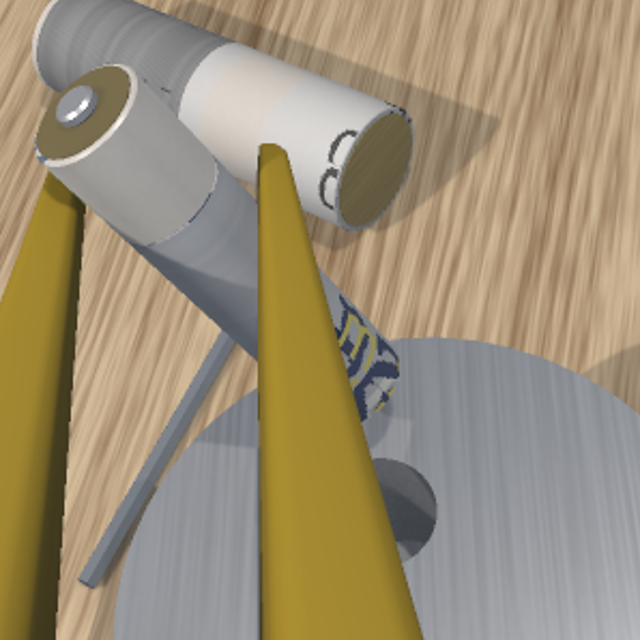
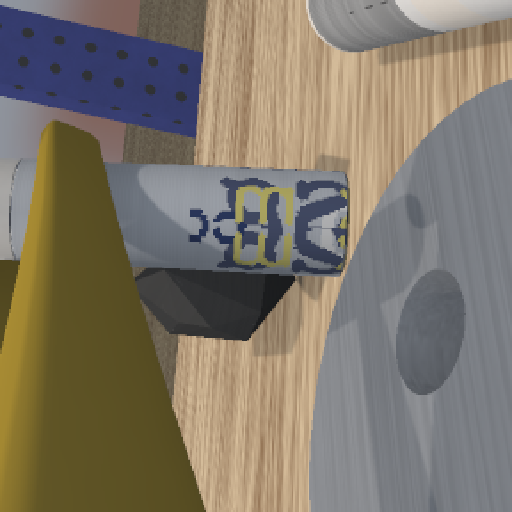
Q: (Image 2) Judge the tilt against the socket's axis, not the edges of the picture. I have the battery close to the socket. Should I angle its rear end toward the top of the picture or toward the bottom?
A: Top
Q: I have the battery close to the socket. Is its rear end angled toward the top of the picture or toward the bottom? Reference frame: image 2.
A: Bottom
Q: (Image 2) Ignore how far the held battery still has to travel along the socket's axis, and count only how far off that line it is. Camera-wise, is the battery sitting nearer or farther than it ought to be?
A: farther
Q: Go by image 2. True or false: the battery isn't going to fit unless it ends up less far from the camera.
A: True
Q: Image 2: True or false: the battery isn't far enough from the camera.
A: False
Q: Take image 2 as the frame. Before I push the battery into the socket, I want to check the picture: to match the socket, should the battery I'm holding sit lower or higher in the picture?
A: lower
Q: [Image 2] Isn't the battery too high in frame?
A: Yes
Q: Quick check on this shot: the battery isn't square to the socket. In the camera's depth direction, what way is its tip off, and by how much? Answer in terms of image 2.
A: Toward the camera, 18°
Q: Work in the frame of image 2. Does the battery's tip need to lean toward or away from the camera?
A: It needs to lean away from the camera.
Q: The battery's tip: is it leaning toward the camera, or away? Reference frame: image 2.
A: toward
